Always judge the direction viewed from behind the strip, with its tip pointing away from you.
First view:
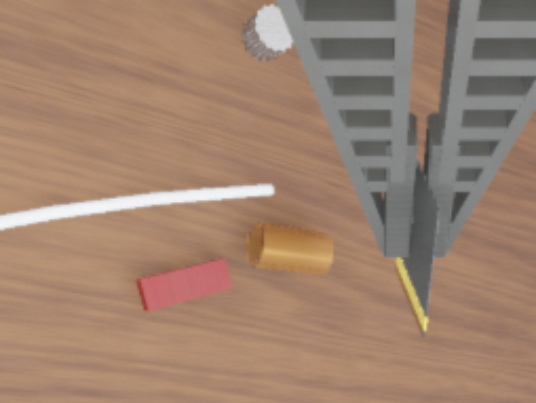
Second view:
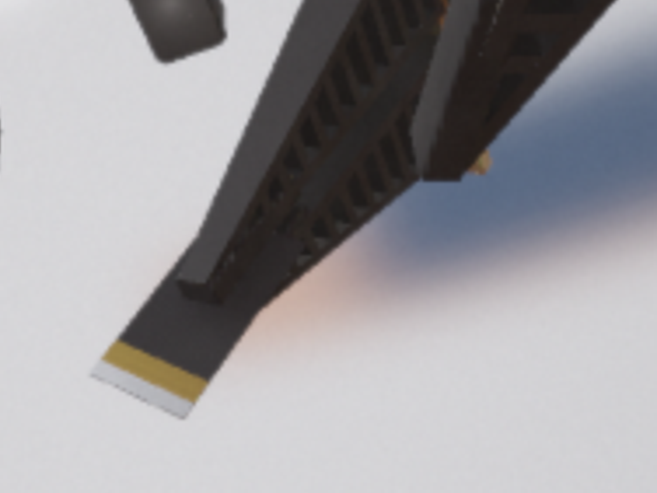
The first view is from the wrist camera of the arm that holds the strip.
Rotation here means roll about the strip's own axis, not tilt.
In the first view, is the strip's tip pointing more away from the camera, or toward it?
away
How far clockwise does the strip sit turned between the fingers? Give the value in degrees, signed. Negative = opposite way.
-16.7
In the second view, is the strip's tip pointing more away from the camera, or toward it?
toward
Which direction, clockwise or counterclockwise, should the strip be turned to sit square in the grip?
clockwise
